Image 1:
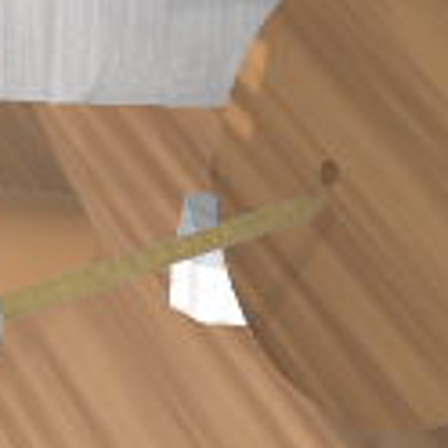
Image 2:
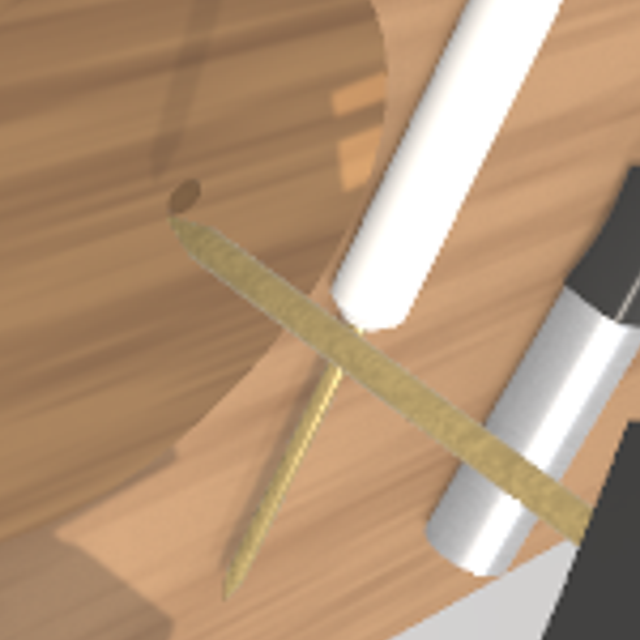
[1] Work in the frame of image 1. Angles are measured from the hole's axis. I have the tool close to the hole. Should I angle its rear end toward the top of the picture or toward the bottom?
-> Top
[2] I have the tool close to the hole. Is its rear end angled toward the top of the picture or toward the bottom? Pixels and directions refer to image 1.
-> Bottom
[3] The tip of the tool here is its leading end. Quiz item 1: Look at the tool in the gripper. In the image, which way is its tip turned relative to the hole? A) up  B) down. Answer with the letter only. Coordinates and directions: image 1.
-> A
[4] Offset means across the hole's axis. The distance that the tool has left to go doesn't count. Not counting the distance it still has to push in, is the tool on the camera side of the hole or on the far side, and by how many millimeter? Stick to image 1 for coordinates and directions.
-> On the camera side, 2 mm.
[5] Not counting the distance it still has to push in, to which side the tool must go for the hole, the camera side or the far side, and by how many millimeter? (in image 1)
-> To the far side, 2 mm.
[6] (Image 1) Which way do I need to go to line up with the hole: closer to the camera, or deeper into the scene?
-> Deeper into the scene.
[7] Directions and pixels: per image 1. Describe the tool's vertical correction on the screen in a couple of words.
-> Move it up
